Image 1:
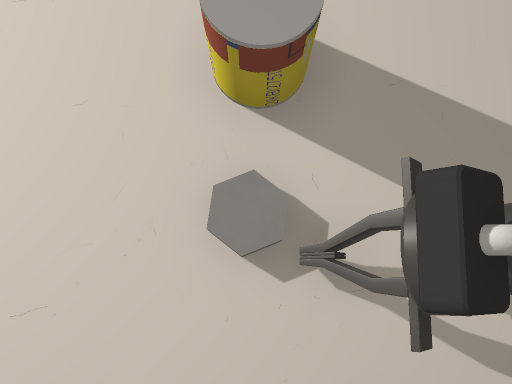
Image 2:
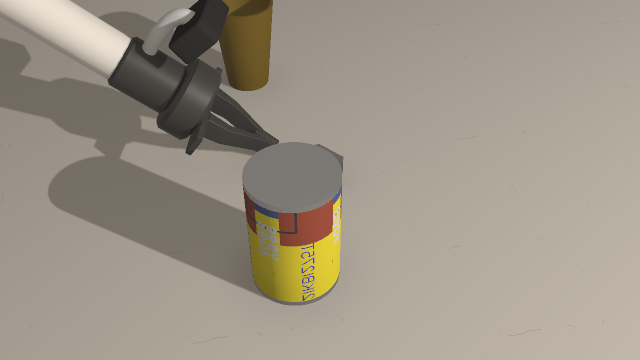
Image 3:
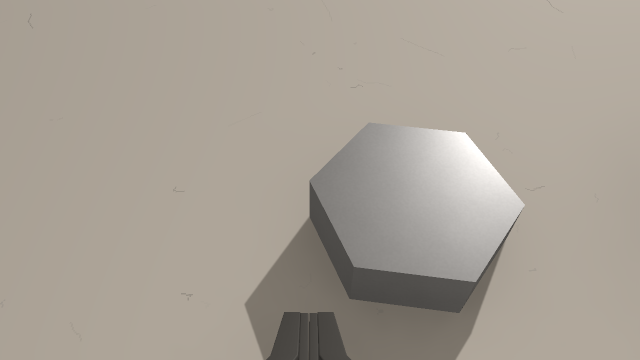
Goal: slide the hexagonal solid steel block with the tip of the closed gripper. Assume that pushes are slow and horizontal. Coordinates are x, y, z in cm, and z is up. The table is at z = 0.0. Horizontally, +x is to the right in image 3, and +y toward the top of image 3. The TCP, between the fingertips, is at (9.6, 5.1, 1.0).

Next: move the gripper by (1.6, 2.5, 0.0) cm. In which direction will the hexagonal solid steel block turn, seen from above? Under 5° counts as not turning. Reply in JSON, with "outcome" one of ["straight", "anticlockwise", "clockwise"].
{"outcome": "straight"}
